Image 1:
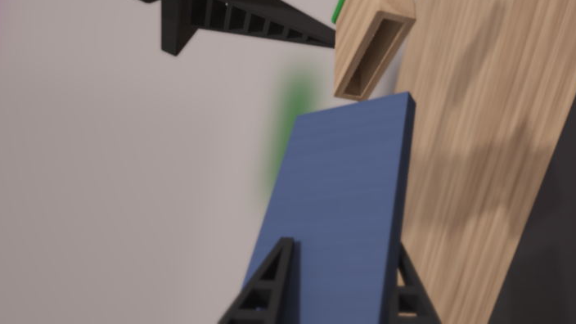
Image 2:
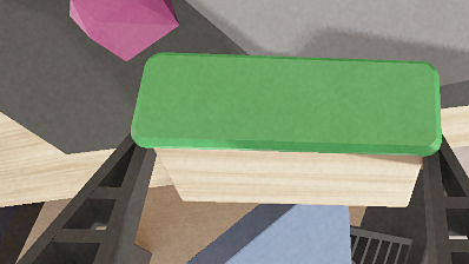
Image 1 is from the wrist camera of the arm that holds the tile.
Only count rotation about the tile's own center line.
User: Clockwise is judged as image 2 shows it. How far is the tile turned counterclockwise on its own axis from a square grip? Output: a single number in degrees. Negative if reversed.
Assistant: -27.5
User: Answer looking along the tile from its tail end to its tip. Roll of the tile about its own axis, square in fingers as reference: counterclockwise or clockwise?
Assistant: Counterclockwise
